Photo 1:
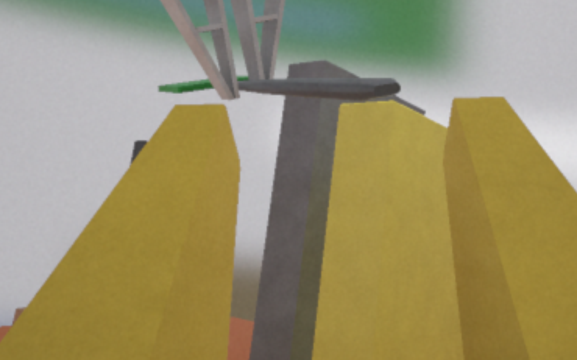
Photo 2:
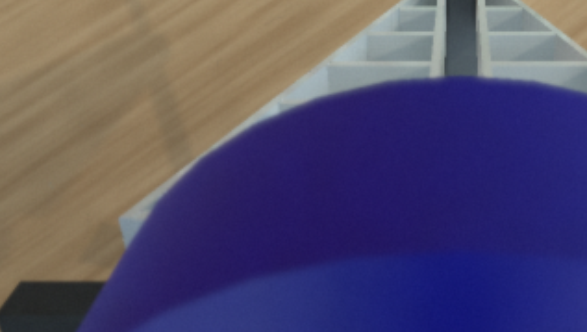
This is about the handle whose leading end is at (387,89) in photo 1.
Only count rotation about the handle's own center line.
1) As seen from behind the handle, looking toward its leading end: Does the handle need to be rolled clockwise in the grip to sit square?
yes

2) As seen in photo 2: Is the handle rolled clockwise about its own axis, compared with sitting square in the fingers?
no
